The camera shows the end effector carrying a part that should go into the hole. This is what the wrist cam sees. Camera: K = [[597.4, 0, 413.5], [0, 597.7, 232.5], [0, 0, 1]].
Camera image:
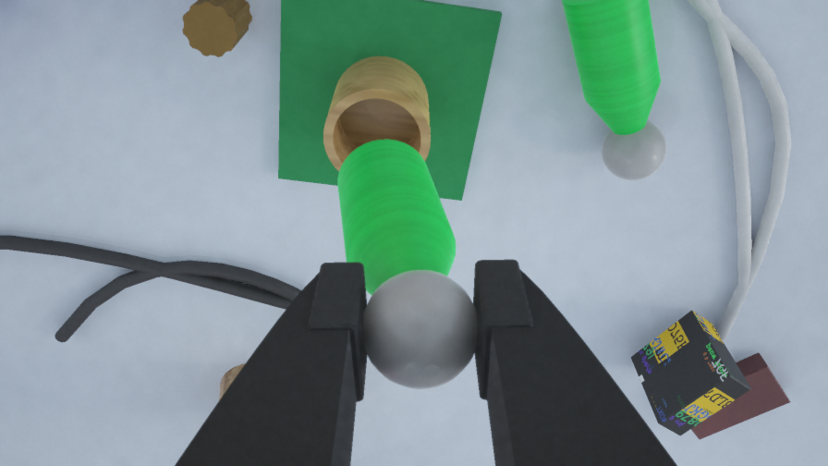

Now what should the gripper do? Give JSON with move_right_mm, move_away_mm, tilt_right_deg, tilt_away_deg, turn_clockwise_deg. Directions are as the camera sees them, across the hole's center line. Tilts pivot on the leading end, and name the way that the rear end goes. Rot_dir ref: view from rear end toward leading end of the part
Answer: {"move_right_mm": -3.2, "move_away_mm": 2.9, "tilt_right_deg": -9, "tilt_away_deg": 2, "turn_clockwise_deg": 0}

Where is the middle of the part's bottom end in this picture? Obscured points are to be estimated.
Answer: (383, 180)

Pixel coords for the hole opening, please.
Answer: (377, 140)

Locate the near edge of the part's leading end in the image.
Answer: (387, 140)

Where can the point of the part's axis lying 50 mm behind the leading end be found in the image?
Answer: (410, 289)

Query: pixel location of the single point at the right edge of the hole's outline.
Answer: (420, 145)

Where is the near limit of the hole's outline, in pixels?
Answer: (380, 98)

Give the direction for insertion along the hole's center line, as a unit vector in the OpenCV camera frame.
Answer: [0.00, -0.56, 0.83]

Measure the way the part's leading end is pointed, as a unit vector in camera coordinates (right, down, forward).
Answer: [-0.16, -0.54, 0.82]

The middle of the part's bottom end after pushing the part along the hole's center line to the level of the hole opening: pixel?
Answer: (387, 133)

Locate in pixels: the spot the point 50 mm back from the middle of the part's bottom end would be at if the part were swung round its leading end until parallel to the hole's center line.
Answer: (374, 292)
